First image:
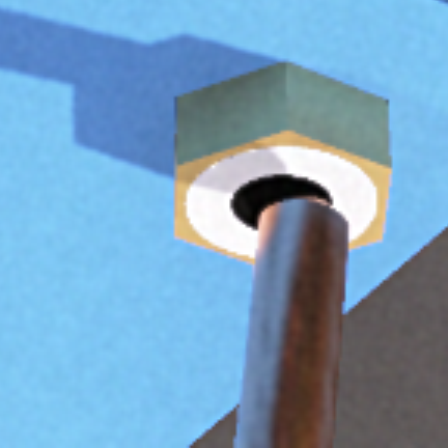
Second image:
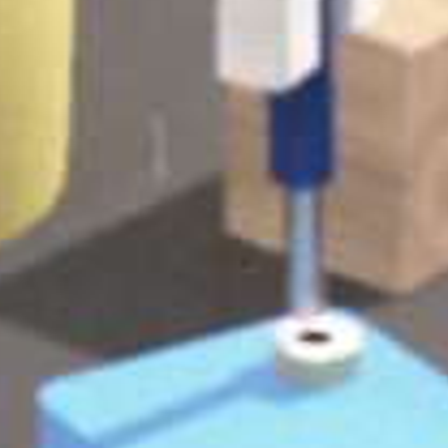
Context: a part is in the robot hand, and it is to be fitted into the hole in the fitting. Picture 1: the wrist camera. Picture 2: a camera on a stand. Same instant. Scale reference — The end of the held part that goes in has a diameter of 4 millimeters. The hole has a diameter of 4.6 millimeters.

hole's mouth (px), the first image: [281, 203]
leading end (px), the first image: [305, 215]
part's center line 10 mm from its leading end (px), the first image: [286, 416]
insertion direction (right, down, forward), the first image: [-0.01, -0.71, 0.71]
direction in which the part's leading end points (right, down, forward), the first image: [0.09, -0.70, 0.71]
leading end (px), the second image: [306, 317]
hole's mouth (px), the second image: [315, 337]
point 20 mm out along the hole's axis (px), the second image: [319, 169]
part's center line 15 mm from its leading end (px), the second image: [303, 198]
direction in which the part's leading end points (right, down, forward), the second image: [0.03, 0.81, 0.59]
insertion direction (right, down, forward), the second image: [-0.02, 0.86, 0.51]
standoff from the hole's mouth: 2 mm
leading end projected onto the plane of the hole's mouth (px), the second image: [306, 331]
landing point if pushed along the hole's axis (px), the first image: [304, 183]

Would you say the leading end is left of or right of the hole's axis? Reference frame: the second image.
left

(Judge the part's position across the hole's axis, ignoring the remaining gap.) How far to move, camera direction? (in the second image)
2 mm toward the camera.

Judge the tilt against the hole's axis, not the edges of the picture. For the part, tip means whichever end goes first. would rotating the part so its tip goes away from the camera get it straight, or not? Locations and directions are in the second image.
no

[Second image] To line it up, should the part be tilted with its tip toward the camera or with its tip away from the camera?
Tilt it 5.5° with its tip toward the camera.

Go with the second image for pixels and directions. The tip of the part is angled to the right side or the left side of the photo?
It is angled to the right side.

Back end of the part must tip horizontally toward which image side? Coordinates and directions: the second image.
Right

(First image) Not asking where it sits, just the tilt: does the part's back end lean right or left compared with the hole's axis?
left

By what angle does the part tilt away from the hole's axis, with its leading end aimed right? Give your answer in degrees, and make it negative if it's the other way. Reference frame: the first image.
6.0
